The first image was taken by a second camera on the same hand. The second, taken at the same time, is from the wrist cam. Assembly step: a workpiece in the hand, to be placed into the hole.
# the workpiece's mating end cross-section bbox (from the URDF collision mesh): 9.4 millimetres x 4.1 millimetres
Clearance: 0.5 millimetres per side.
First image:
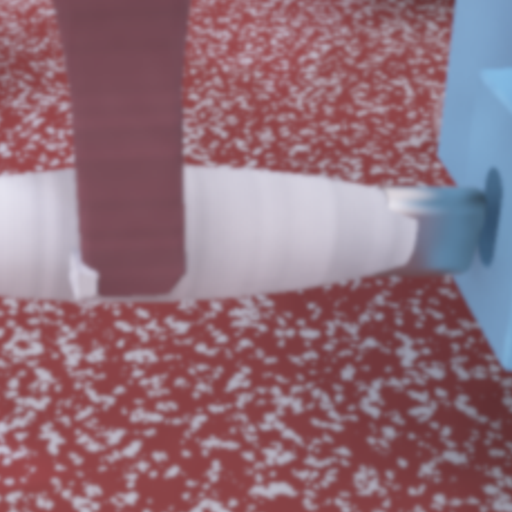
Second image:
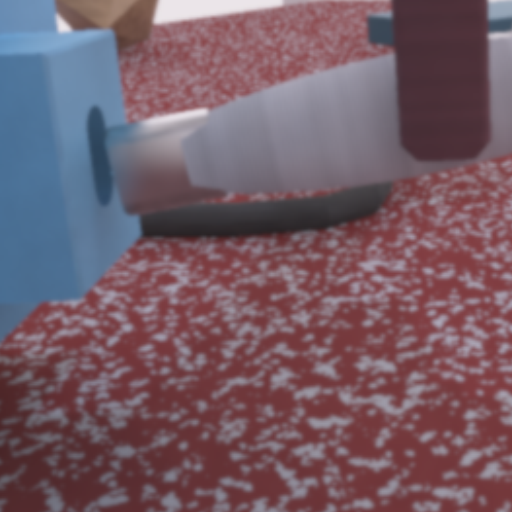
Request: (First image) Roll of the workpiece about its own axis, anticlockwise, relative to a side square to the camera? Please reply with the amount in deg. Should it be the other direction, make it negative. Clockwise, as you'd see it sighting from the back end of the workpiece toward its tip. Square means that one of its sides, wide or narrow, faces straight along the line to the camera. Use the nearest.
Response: -29
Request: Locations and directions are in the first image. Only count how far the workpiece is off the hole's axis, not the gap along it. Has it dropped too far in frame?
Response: Yes
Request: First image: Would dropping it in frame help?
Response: No
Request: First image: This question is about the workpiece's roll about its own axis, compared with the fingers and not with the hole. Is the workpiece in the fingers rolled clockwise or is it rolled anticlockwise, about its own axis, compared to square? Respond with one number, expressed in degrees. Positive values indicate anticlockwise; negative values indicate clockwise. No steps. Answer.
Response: -9
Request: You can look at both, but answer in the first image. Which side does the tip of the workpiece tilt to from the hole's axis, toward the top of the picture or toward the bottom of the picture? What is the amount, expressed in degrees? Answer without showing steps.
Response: Down, 2 degrees
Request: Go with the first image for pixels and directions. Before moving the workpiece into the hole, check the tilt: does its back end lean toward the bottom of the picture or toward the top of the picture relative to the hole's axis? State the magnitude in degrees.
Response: Up, 2 degrees
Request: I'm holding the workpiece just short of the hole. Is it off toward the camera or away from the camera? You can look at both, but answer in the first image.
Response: It's off away from the camera.
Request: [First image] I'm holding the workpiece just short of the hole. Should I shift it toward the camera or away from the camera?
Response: I should shift it toward the camera.
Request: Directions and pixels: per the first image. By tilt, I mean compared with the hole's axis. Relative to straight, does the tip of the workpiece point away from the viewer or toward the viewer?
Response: away
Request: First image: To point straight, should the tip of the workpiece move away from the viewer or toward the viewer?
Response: toward
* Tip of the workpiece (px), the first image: (469, 231)
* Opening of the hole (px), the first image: (489, 217)
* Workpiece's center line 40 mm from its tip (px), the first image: (66, 236)
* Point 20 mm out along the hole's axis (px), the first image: (284, 227)
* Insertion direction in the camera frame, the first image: [1.00, -0.05, 0.00]
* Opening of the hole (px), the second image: (100, 156)
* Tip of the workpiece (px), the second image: (117, 172)
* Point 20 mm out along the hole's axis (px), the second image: (299, 148)
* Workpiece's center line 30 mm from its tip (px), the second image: (408, 114)
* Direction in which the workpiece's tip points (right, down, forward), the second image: [-0.97, 0.20, -0.13]
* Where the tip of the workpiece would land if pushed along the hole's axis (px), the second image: (101, 173)
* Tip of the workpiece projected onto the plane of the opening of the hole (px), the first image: (486, 230)
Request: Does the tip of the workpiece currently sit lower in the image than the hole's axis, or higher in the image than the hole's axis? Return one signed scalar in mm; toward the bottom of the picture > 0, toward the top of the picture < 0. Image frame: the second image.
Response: 1.7
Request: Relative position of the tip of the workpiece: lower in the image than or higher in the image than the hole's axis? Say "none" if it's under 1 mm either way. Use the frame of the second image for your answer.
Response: Lower
